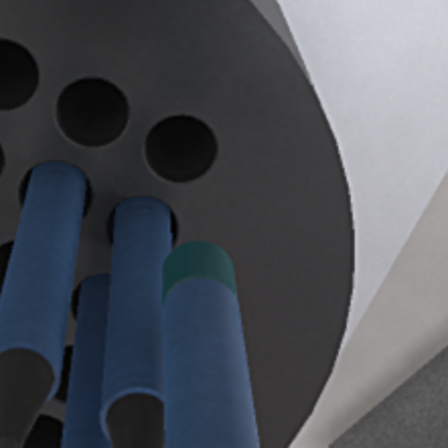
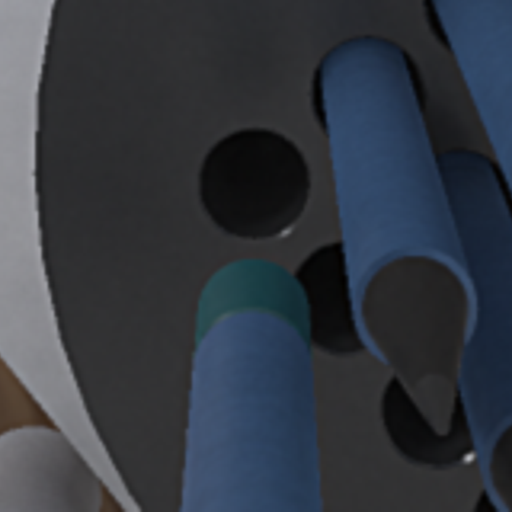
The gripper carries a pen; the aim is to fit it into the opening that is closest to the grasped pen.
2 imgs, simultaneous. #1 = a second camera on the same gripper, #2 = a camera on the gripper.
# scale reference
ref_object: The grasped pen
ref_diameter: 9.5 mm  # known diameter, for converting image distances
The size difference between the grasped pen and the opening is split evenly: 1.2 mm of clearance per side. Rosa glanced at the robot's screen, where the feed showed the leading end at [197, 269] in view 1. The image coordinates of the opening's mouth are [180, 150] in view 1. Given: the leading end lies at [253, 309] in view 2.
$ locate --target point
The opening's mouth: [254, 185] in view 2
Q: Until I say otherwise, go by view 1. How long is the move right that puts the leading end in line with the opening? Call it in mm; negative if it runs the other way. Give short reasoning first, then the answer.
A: Leading end at [197, 269], opening at [180, 150]
Gap along the axis ≈ 38.8 mm
Pushed straight in, it lands at [188, 162]
Its miss has a component of 7.4 px right
Scale that way ≈ 6.13 px/mm
Offset = 7.4 / 6.13 = 1.2 mm
=> -1.2
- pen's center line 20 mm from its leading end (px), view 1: [203, 345]
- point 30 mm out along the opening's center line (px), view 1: [185, 226]
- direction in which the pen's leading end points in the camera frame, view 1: [0.00, -0.39, 0.92]
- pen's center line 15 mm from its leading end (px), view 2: [252, 389]
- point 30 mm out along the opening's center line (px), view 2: [255, 298]
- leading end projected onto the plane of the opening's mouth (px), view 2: [252, 161]

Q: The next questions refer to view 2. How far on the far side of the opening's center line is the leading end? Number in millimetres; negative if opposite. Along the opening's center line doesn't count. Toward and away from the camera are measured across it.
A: -2.6

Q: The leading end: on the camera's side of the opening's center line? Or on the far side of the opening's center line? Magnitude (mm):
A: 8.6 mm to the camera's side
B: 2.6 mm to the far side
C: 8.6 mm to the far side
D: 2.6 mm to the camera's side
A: D
